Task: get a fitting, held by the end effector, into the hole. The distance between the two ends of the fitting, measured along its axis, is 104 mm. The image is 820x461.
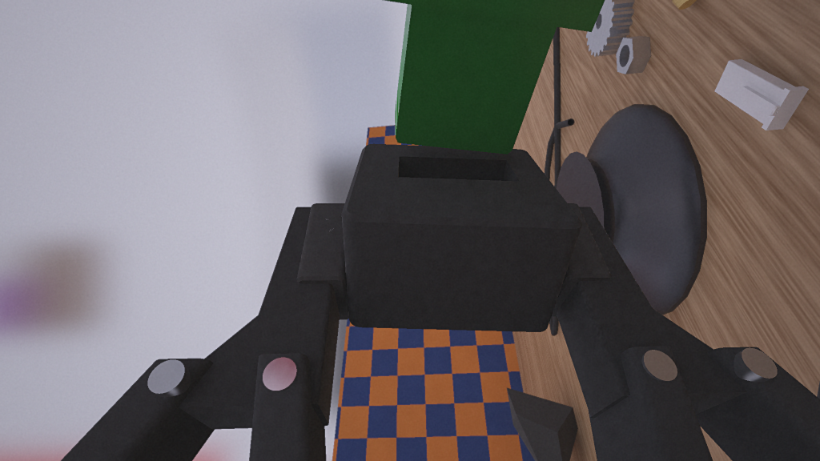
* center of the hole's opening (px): (455, 168)
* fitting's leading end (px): (450, 136)
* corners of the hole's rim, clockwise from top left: (399, 156), (506, 160), (519, 181), (397, 177)
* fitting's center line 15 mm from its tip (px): (468, 59)
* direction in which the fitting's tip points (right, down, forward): [-0.14, 0.75, 0.65]
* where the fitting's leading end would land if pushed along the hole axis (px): (447, 160)
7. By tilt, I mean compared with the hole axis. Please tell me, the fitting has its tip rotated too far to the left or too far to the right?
Too far to the left.
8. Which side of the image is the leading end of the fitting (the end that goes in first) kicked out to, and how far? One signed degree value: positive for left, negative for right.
7°
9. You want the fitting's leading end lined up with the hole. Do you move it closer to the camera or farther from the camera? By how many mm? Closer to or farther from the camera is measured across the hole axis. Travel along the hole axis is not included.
3.7 mm closer
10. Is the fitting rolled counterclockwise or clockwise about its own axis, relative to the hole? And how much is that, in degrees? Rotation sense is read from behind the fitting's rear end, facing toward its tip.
3° counterclockwise
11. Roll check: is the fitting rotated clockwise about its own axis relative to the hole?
no
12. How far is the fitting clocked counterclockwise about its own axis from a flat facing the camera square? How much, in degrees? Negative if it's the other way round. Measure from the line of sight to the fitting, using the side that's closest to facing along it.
13
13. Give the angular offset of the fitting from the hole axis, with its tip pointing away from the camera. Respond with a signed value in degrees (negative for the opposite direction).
8
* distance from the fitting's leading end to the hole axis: 4.1 mm
